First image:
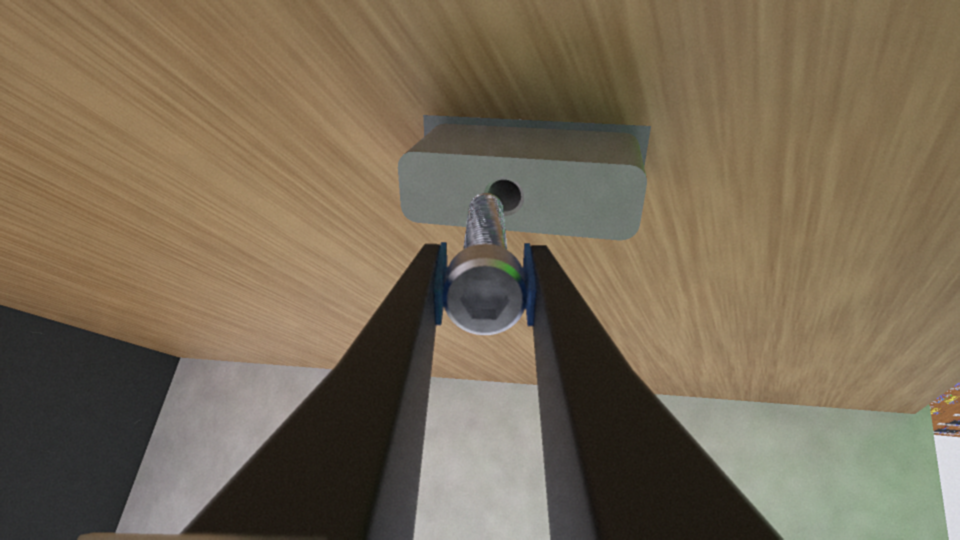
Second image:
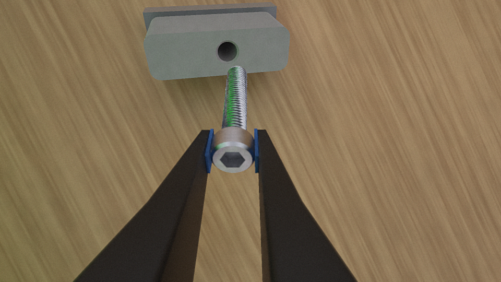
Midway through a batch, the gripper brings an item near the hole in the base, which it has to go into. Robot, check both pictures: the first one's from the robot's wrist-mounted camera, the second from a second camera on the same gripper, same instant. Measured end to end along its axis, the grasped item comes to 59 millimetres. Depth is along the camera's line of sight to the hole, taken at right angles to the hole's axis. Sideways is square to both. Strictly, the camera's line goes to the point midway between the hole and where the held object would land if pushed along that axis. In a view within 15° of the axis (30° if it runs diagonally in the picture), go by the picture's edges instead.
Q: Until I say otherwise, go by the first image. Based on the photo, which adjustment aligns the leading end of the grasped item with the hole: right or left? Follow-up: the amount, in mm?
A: 3 mm right

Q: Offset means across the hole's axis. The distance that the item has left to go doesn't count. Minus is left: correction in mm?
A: 3 mm

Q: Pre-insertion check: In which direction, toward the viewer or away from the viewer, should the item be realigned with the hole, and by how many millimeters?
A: Away from the viewer, 3 mm

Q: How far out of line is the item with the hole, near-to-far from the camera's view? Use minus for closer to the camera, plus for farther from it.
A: -3 mm

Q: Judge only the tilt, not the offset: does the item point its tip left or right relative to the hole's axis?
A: left

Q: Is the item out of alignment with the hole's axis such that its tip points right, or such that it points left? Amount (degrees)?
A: 7° left

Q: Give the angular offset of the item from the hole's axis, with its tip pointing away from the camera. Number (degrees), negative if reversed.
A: 10

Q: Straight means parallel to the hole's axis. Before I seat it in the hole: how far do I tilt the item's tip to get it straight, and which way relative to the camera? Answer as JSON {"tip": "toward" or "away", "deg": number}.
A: {"tip": "toward", "deg": 10}

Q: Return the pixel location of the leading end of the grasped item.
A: (485, 209)

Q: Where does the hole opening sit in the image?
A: (503, 196)

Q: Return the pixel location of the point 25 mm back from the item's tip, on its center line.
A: (485, 238)

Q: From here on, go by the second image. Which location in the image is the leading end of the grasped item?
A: (237, 74)

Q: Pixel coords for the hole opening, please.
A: (227, 52)

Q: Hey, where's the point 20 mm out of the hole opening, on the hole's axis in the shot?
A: (232, 65)

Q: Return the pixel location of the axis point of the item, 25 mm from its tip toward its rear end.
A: (235, 103)

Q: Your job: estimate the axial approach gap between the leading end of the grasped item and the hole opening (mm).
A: 21

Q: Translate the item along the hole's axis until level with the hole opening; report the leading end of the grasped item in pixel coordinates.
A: (231, 59)

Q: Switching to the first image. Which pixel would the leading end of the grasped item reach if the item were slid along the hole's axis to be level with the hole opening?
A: (498, 184)

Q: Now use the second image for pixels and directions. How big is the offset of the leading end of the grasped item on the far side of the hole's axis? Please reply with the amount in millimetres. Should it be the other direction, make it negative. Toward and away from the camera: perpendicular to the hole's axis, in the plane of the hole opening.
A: 4

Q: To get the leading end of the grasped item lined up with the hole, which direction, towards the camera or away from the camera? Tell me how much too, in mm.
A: 4 mm towards

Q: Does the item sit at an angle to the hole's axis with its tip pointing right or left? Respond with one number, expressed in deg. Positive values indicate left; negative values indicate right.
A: -12

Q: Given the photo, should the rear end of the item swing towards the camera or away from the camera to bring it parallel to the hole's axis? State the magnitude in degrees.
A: 2° towards
